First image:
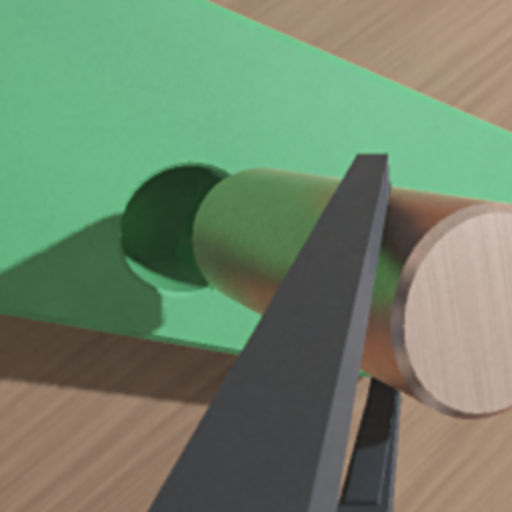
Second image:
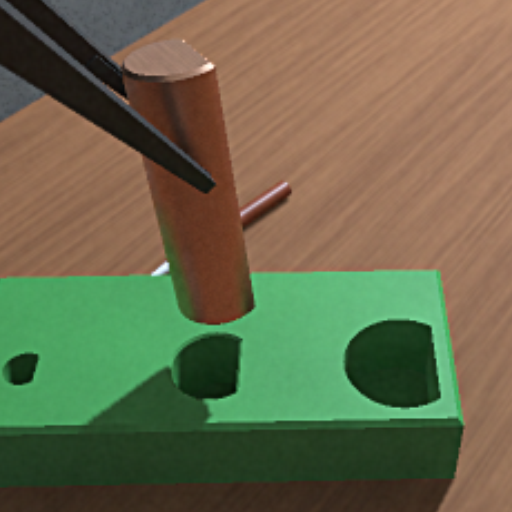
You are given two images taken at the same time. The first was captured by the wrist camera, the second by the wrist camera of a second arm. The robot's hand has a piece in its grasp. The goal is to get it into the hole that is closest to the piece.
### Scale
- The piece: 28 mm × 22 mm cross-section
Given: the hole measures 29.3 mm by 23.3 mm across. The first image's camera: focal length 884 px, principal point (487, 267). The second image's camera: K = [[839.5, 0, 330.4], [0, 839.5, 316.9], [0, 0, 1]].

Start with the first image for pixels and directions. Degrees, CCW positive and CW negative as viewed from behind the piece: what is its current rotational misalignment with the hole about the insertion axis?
28.6°
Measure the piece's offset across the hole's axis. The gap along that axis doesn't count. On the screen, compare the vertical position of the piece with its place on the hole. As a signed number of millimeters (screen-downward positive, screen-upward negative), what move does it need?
+4.3 mm
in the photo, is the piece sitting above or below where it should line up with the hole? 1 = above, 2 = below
1
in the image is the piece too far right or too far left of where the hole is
too far right
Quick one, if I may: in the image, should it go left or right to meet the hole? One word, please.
left
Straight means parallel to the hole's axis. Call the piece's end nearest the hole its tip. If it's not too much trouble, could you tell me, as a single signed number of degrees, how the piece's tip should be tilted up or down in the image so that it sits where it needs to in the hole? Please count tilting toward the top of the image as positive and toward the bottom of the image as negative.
+8.2°
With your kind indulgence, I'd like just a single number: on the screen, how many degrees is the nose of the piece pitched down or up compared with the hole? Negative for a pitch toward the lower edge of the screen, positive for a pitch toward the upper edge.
-8.2°
